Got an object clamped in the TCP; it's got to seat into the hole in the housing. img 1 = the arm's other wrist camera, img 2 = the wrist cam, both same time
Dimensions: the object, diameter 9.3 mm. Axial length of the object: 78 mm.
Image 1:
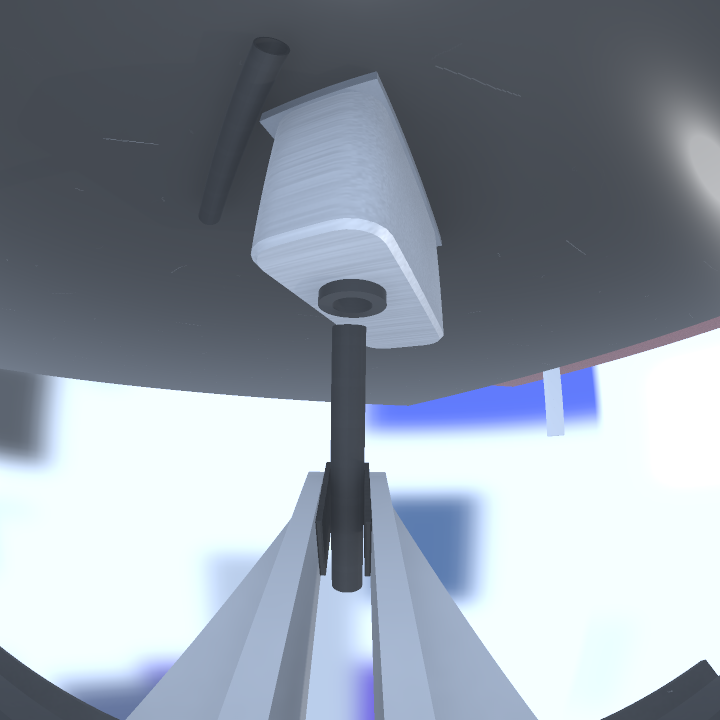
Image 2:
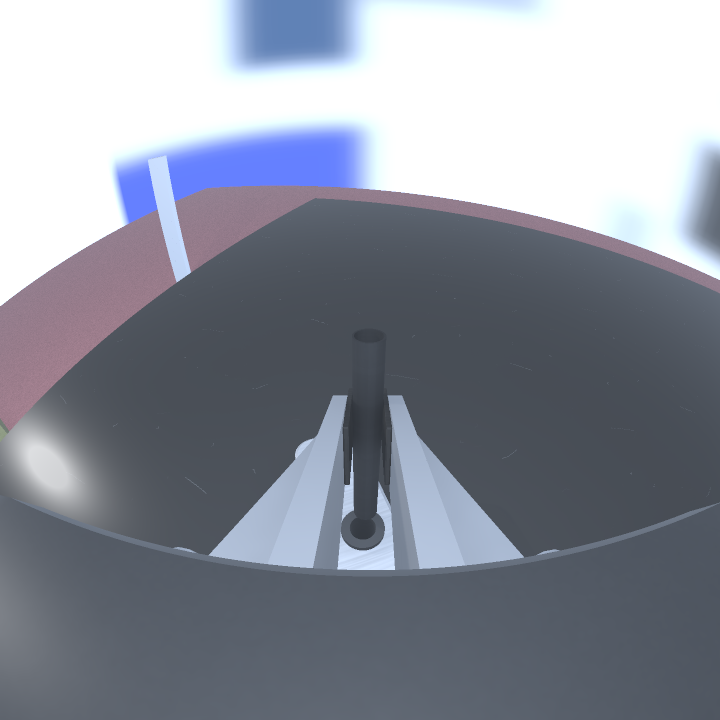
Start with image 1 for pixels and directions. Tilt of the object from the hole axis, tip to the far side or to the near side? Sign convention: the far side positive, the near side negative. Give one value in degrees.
-11
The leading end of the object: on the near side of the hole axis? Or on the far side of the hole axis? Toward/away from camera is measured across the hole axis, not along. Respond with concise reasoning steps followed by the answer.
Image 1: tip at [349, 326], hole at [352, 305]
Image 2: tip at [365, 510], hole at [362, 527]
Let g be the gap along the axis, d the offset away from image 1's camera, and s the offset to the right in image 1
s ≈ -0.7 mm
In image 1 it looks 5.8 mm out along the axis: 0.92 g + 0.39 d = 5.8
In image 2 it looks 7.2 mm out along the axis: 0.37 g + 0.93 d + 0.03 s = 7.2
Solving: g = 3.6 mm, d = 6.3 mm
So: Far side
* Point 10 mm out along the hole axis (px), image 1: [351, 342]
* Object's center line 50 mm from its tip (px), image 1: [347, 504]
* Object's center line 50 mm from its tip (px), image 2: [367, 416]
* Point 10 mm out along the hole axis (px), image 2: [362, 518]
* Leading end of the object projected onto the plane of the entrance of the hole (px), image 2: [365, 514]
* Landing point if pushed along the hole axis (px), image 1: [349, 314]
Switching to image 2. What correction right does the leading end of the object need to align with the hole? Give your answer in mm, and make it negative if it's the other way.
-0.9
